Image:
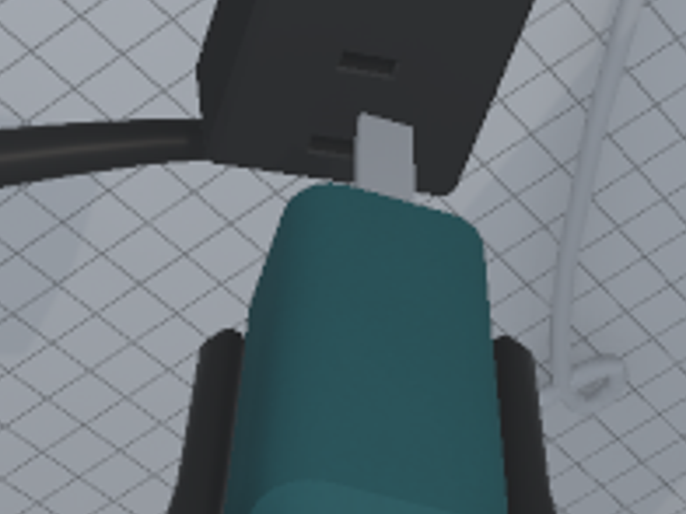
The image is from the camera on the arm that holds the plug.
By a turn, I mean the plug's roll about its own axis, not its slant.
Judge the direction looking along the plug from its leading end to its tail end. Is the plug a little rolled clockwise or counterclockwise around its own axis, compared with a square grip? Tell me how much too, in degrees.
17° counterclockwise
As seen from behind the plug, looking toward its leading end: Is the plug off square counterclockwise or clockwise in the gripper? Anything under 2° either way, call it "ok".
clockwise
